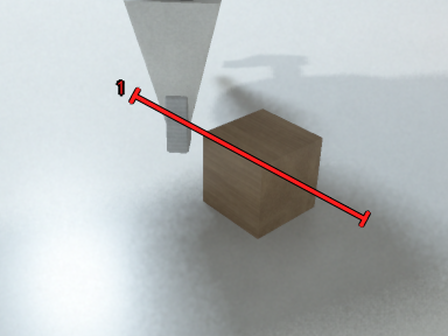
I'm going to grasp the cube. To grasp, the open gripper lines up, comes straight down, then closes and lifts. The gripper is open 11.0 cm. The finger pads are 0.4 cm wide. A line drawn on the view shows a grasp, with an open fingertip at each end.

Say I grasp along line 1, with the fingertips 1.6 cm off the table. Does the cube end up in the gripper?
Yes.
